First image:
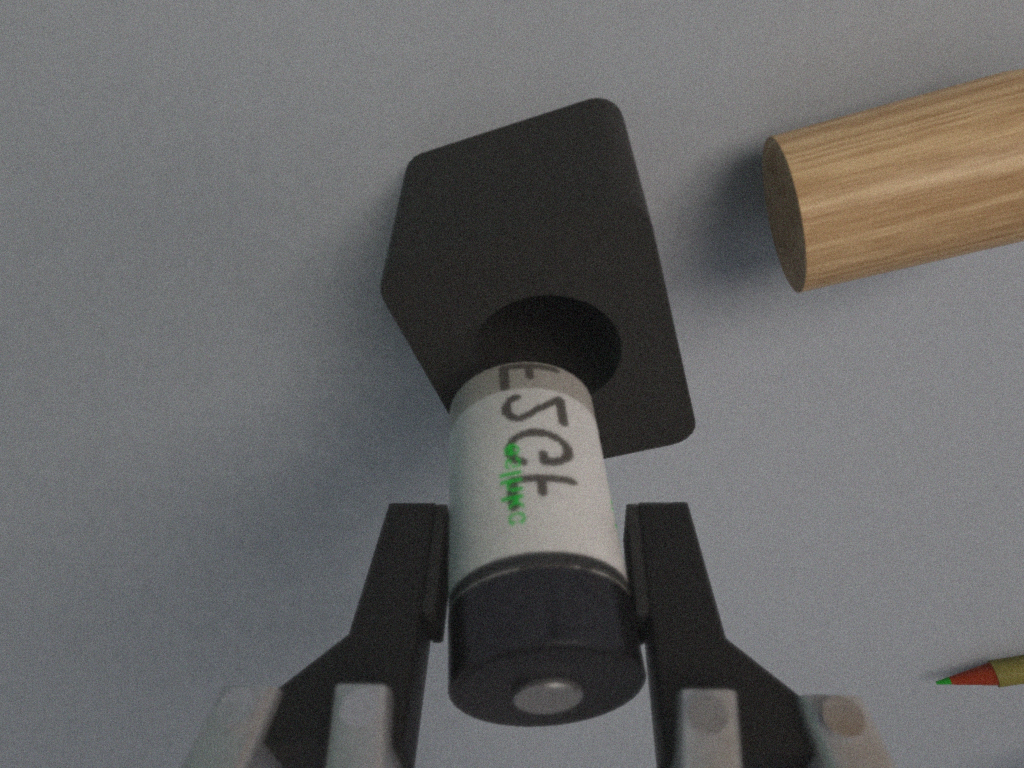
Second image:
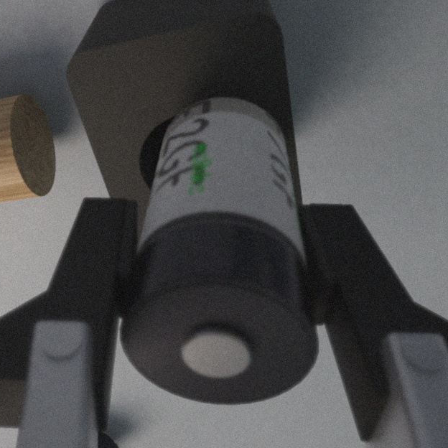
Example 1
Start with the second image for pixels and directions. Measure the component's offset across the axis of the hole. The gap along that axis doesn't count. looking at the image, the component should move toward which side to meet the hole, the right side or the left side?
the left side

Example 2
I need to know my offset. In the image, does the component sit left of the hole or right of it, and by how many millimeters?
Right of it, 6 mm

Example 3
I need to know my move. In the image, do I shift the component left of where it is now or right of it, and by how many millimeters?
Left of it, 6 mm

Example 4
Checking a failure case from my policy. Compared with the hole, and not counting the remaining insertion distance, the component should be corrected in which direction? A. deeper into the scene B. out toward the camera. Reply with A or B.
A

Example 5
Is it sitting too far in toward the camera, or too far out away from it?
Too far in toward the camera

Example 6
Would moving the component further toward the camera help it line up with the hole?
No

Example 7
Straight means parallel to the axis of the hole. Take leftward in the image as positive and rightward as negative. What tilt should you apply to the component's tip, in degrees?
3.3°

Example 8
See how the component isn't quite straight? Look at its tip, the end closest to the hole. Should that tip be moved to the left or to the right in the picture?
Left

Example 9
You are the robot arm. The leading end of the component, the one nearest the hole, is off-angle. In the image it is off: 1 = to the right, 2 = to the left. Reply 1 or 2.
1
